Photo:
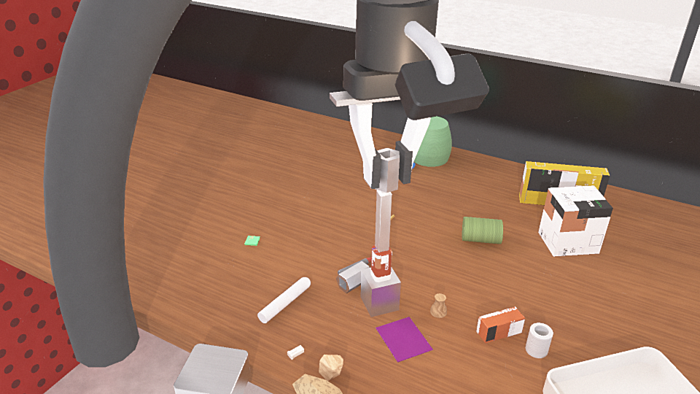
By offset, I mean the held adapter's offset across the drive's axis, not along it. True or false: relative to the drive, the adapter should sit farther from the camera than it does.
True

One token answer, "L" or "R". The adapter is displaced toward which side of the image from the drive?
R

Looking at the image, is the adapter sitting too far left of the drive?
No

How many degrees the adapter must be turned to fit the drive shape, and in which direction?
10° clockwise
